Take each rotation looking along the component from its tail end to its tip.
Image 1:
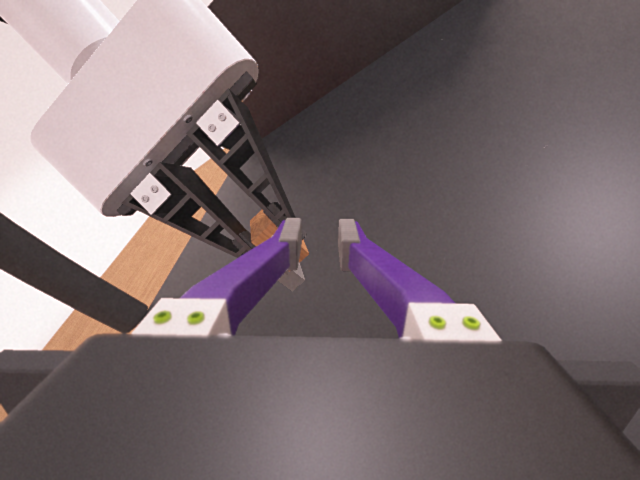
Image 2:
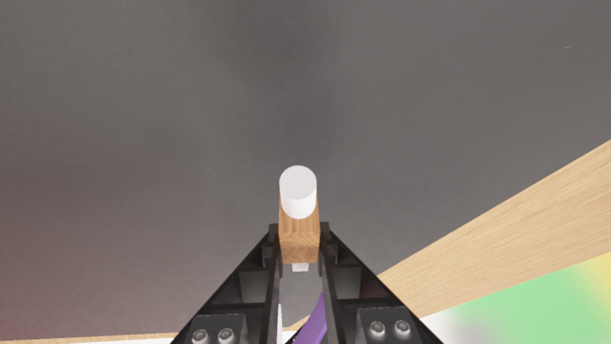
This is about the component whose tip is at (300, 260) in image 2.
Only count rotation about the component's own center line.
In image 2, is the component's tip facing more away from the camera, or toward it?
away
